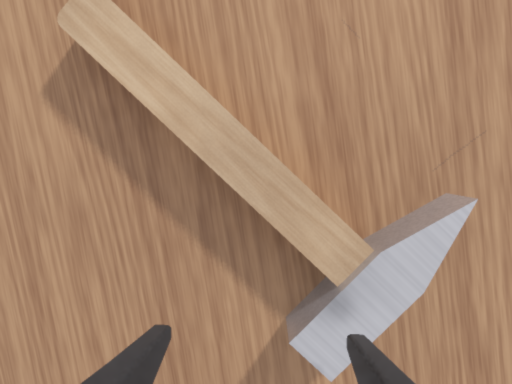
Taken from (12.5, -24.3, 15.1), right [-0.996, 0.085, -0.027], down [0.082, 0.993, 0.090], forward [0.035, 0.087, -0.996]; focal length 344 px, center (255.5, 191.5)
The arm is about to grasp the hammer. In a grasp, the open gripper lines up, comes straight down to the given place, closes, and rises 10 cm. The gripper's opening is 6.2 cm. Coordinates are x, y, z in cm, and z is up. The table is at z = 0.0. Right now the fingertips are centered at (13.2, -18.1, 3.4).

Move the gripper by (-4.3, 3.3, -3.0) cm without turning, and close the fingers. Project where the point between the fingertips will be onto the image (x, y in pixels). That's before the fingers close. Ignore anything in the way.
(362, 365)

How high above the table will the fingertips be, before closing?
0.4 cm

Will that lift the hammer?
No

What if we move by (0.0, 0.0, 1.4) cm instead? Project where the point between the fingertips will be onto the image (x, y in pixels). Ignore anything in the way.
(257, 359)

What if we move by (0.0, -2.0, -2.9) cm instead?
(256, 259)

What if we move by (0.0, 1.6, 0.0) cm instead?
(262, 381)
